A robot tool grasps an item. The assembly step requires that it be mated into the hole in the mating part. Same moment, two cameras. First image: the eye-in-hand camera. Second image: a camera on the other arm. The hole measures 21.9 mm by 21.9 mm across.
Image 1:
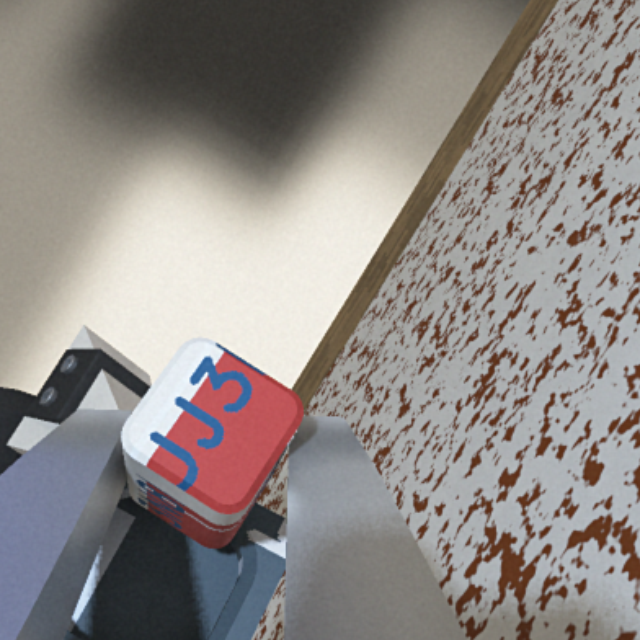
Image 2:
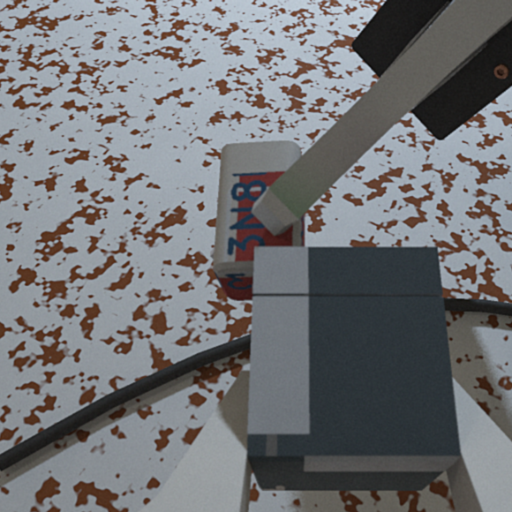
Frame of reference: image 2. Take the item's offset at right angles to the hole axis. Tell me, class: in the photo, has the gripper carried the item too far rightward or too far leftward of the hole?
It has carried it too far leftward.
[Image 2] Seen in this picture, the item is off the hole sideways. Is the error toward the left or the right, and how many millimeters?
Toward the left, 15.8 mm
